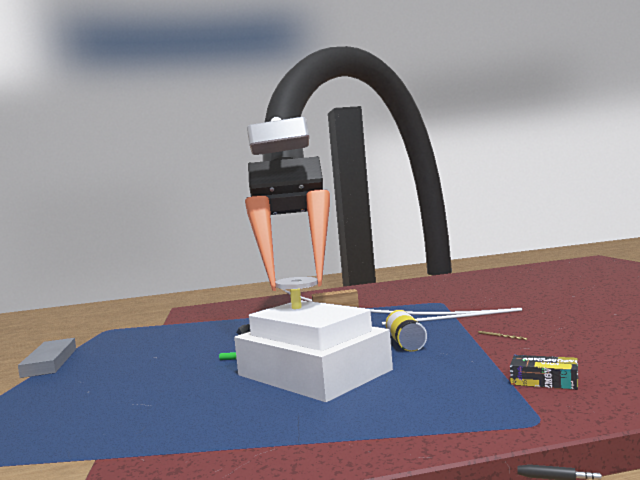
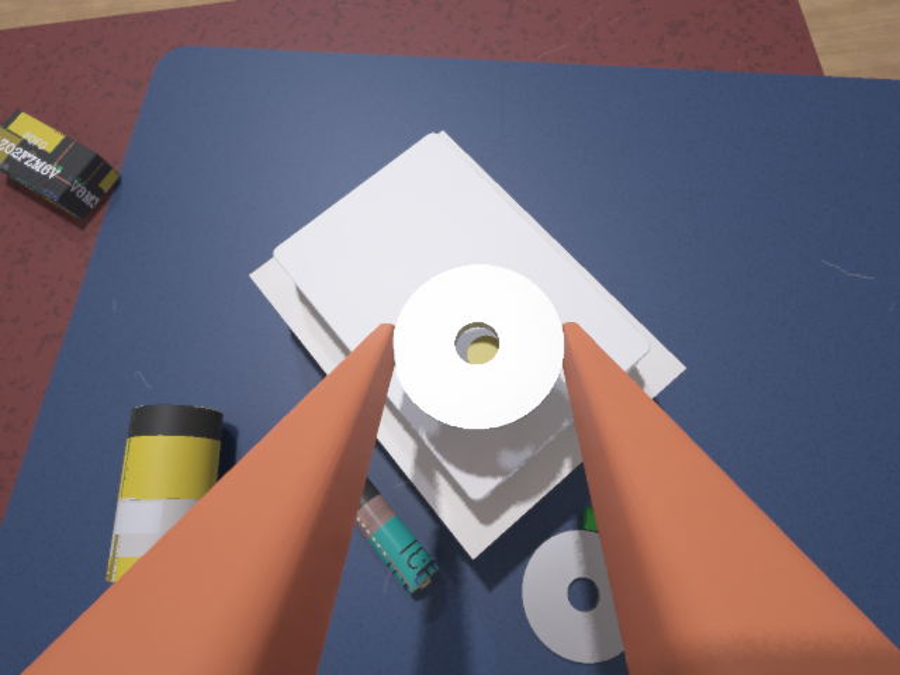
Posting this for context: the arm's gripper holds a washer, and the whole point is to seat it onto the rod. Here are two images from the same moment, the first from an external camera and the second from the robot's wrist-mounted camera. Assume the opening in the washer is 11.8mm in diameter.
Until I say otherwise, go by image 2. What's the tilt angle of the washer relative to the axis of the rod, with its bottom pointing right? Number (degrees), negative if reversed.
2

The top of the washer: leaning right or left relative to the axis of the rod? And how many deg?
left, 2°

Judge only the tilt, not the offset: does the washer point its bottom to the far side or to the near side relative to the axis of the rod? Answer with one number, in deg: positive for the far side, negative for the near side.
0
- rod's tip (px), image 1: [294, 289]
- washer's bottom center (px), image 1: [296, 284]
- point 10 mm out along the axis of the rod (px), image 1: [294, 280]
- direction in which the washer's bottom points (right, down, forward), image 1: [0.06, 0.99, 0.09]
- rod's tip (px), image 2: [486, 353]
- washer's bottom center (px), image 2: [477, 348]
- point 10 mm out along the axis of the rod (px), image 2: [486, 343]
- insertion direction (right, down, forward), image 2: [0.07, 0.30, 0.95]
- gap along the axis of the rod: 4.7 mm
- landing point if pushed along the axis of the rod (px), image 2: [478, 353]
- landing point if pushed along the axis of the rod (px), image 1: [297, 289]
